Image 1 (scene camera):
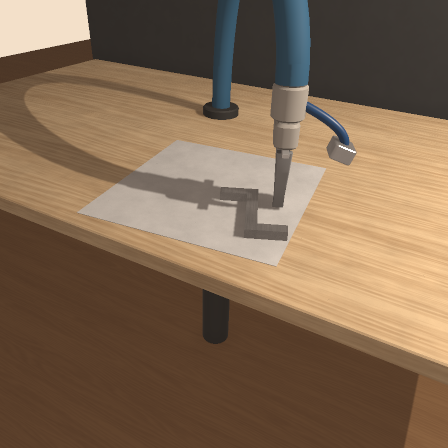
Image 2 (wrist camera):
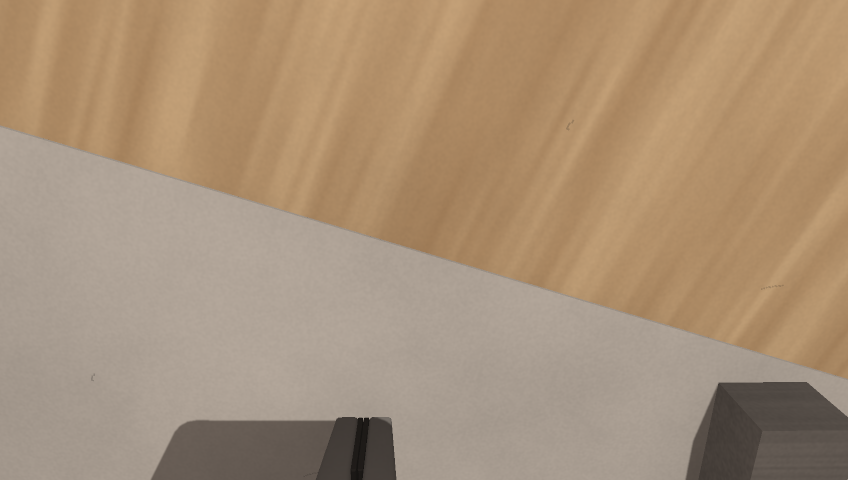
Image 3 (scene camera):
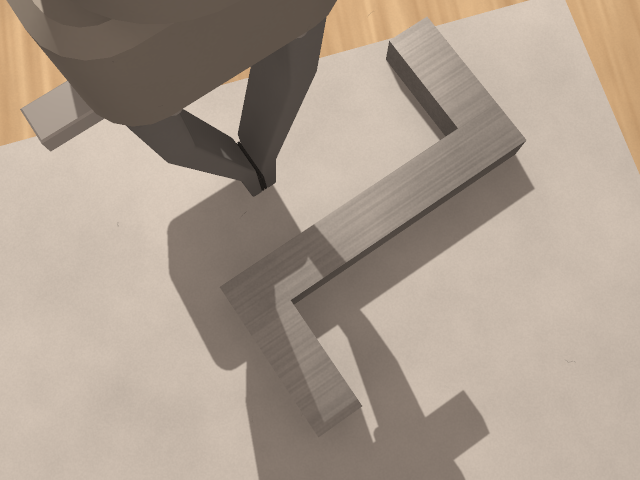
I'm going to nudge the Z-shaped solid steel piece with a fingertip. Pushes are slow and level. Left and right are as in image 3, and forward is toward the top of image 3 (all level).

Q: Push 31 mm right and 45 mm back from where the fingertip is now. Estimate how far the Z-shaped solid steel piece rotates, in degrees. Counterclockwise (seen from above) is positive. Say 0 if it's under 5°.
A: 21
